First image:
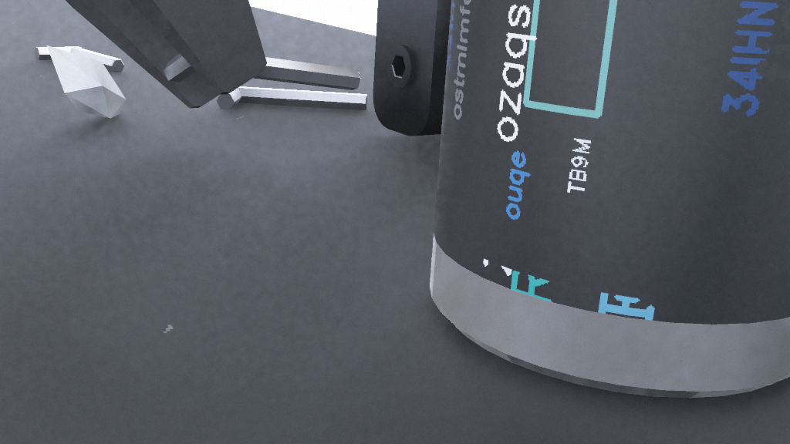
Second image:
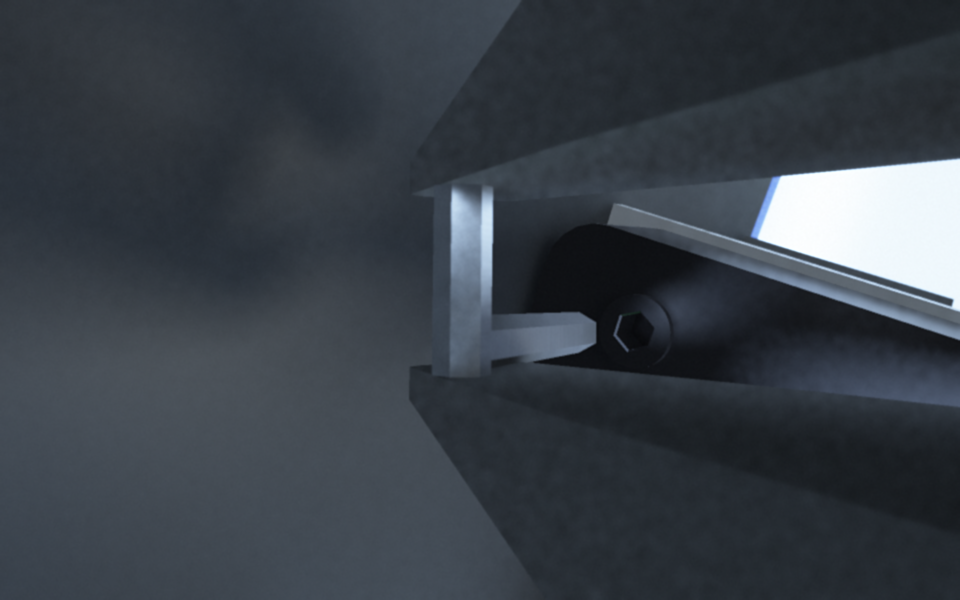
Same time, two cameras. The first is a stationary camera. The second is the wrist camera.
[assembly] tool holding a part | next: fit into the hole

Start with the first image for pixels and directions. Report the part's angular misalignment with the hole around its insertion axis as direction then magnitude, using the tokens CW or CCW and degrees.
CCW 19
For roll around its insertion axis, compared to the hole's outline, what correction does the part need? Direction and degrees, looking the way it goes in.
Clockwise 19°
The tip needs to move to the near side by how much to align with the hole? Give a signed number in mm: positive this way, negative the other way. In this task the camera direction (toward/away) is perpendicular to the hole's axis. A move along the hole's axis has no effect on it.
0.3
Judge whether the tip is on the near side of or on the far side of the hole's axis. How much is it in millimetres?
far side, 0.3 mm
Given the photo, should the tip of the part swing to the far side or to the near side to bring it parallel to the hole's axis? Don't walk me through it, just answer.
far side
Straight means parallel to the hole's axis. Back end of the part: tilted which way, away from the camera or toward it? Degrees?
Away from the camera, 5°
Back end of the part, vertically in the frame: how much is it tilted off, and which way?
8°, up
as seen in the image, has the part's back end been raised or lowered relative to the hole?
it's been raised.
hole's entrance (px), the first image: (398, 66)
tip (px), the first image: (356, 80)
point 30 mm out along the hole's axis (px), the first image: (306, 68)
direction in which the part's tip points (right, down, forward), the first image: [0.86, 0.03, 0.51]
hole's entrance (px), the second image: (633, 331)
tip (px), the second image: (579, 332)
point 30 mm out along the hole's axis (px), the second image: (556, 348)
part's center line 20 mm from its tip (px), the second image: (539, 336)
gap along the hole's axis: 14.3 mm
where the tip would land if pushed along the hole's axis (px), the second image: (614, 325)
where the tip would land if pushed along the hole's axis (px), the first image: (398, 78)
